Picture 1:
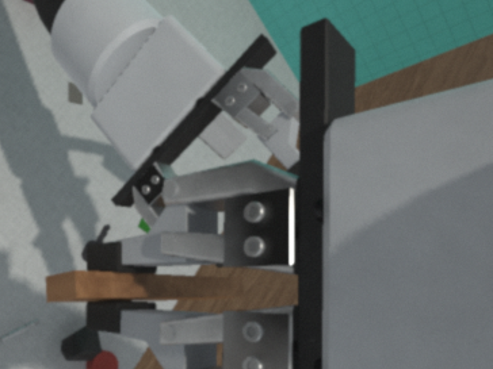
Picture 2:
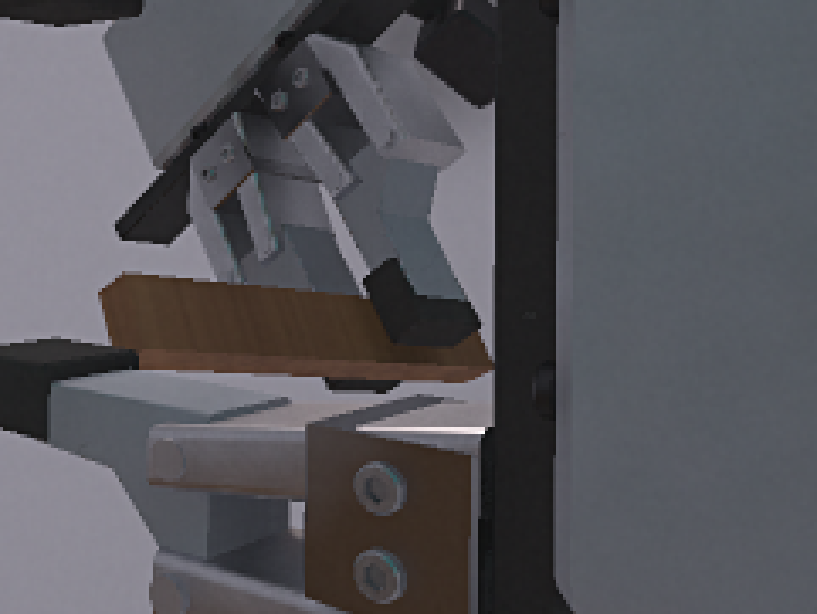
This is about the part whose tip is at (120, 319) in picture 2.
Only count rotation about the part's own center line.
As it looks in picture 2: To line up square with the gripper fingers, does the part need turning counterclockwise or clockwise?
counterclockwise
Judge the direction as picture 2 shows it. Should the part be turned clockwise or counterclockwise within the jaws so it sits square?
counterclockwise
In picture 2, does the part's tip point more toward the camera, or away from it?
toward
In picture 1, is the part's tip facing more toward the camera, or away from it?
away
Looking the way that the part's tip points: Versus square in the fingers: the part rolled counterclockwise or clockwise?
counterclockwise
